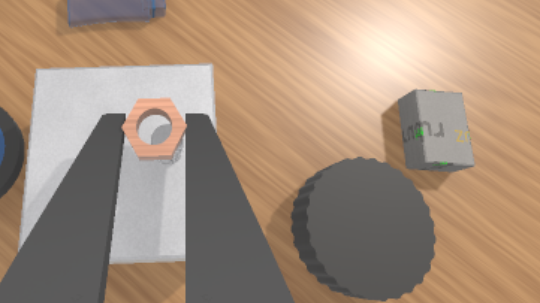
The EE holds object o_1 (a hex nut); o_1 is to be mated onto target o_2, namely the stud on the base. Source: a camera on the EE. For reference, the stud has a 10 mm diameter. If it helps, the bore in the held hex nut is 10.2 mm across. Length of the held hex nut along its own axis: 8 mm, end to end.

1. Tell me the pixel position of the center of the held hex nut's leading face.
x=155, y=132

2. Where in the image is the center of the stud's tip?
x=166, y=140

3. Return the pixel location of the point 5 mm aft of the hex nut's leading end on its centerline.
x=154, y=128

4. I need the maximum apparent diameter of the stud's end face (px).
33 px

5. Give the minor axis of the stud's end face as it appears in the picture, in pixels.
32 px

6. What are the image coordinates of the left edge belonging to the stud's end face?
x=150, y=140

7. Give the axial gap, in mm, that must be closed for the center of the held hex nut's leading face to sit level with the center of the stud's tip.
Unclear when looking along the axis: probably 0 to 15 mm. A look from the side would help.

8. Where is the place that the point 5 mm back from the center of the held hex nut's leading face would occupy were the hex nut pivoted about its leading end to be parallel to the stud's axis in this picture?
x=154, y=128

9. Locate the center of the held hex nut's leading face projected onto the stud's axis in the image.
x=166, y=138

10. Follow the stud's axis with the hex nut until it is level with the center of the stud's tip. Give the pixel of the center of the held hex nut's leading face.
x=155, y=133

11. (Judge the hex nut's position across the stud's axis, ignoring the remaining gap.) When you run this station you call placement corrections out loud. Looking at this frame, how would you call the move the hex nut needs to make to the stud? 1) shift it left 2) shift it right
2

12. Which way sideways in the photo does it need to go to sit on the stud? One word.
right

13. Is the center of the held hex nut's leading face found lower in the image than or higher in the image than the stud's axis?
higher

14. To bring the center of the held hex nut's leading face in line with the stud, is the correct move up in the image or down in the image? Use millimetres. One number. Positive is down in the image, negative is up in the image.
1.8
